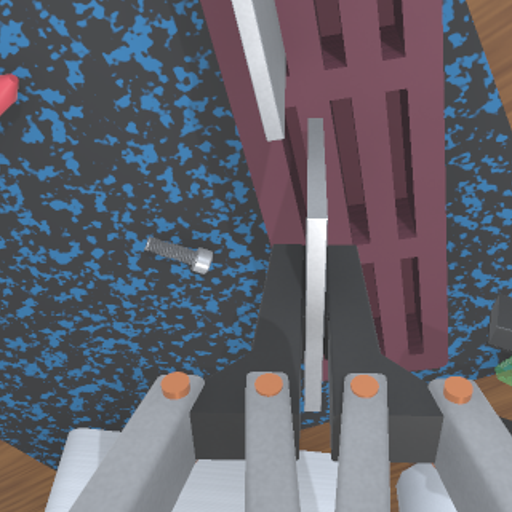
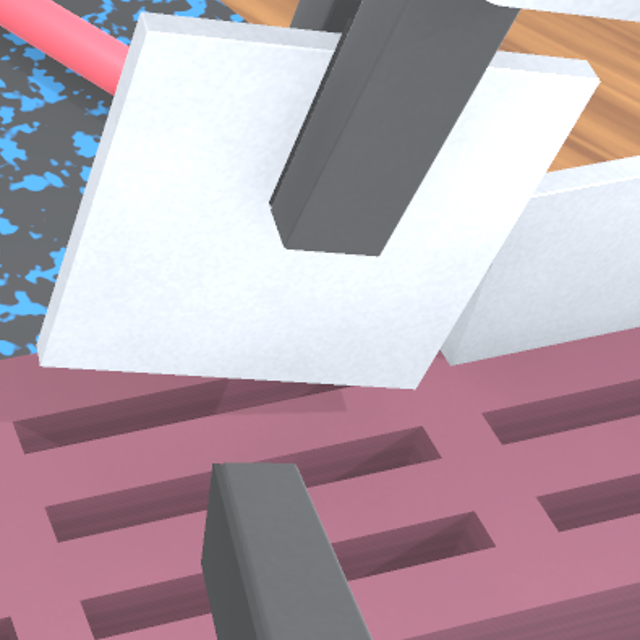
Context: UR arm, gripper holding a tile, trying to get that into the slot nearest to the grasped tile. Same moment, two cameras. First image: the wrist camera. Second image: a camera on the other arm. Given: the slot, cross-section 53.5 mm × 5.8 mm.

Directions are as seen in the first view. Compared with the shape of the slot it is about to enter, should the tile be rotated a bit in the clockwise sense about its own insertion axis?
No
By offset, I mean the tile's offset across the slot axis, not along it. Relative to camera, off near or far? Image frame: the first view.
Near
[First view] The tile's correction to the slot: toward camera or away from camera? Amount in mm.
Away from camera, 1.1 mm.
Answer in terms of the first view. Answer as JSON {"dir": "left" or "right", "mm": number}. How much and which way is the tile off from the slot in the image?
{"dir": "right", "mm": 3.0}
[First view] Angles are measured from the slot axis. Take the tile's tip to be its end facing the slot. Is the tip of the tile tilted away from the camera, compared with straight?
Yes
